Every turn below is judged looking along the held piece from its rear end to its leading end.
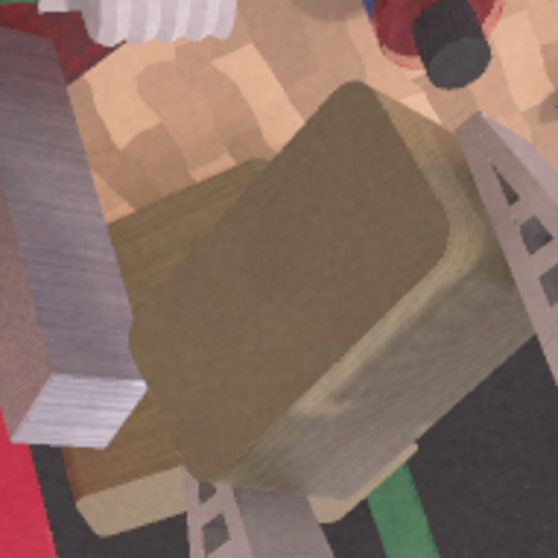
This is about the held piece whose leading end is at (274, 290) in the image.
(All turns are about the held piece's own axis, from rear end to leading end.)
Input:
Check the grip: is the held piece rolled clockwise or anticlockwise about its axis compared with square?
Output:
Clockwise
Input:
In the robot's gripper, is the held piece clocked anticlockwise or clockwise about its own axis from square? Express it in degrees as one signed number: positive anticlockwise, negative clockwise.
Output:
-7
